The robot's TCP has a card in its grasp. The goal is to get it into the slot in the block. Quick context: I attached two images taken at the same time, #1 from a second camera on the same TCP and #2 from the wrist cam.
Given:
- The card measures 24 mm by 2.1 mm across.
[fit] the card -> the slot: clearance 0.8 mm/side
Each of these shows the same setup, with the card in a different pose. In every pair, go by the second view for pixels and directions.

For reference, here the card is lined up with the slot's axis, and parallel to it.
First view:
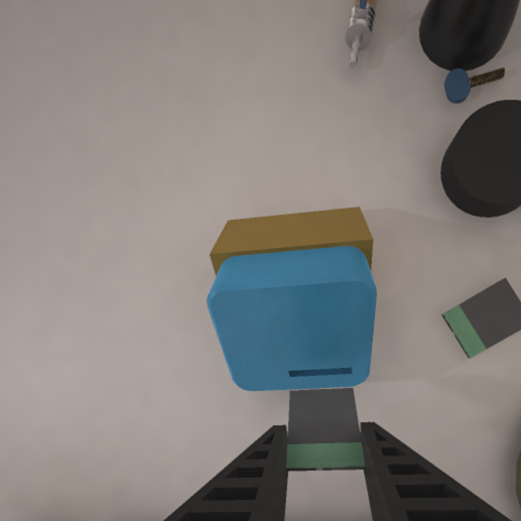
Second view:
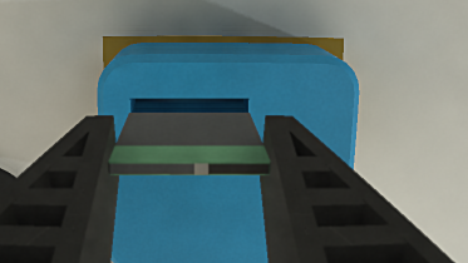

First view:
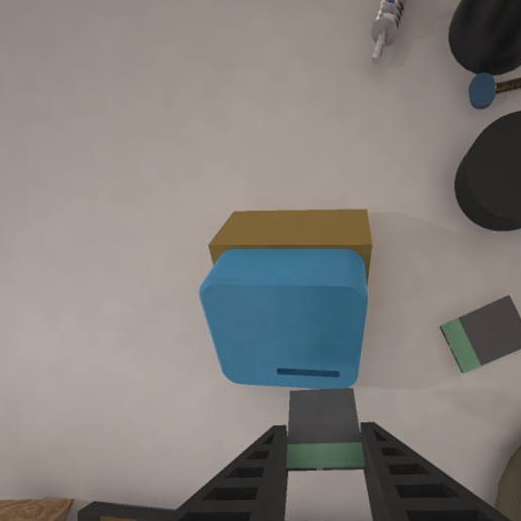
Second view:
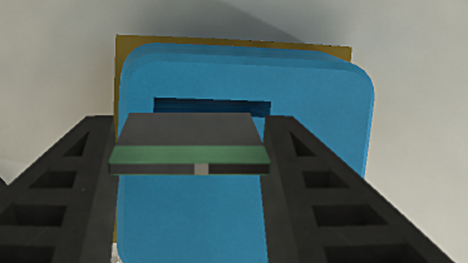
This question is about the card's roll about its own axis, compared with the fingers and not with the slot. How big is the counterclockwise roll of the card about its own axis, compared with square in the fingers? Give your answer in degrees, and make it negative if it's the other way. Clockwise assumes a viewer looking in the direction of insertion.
0.0

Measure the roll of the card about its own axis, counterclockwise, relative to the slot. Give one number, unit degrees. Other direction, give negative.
3.0

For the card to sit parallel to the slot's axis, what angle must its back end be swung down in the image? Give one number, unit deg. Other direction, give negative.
-0.7

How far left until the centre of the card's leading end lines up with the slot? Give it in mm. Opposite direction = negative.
-5.9

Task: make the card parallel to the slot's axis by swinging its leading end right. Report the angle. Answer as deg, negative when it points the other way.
-5.3
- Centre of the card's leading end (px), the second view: (189, 117)

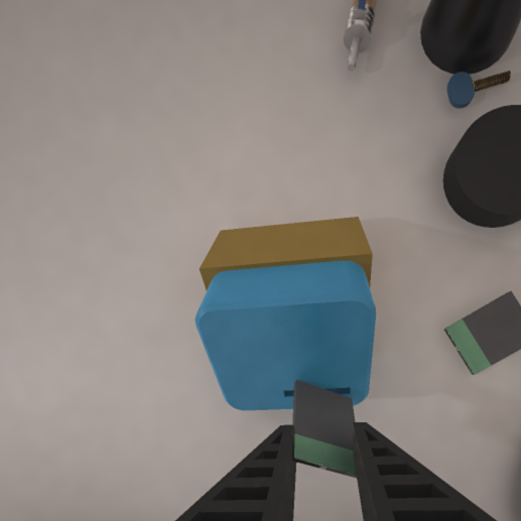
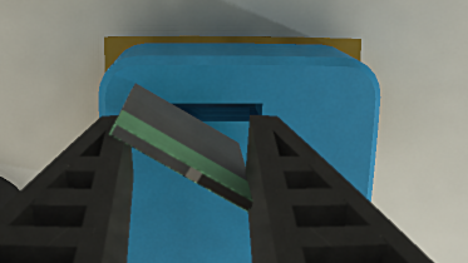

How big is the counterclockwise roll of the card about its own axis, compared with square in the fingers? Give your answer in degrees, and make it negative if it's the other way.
-30.9

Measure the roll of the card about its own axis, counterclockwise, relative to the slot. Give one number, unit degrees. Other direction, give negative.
-30.9

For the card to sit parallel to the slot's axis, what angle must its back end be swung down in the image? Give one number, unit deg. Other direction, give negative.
0.0

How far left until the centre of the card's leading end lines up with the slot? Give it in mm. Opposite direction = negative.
-2.7

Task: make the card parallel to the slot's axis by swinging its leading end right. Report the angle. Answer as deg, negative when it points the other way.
0.0
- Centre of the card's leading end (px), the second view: (185, 117)

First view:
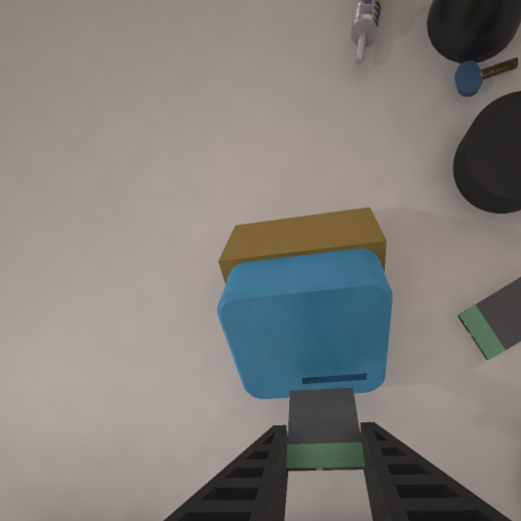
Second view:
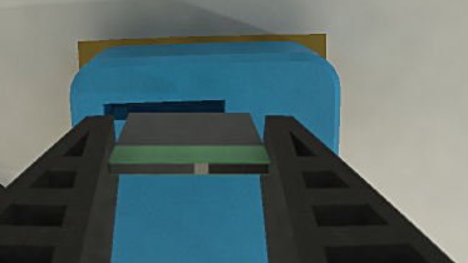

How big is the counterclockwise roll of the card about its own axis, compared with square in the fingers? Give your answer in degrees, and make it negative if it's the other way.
0.0

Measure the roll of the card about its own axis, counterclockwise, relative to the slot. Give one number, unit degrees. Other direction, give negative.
-1.8

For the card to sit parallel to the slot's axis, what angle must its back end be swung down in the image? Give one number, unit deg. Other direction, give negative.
0.1

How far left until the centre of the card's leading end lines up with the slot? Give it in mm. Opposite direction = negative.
5.3

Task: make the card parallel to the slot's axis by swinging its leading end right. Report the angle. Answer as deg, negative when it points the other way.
0.0
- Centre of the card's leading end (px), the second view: (189, 117)
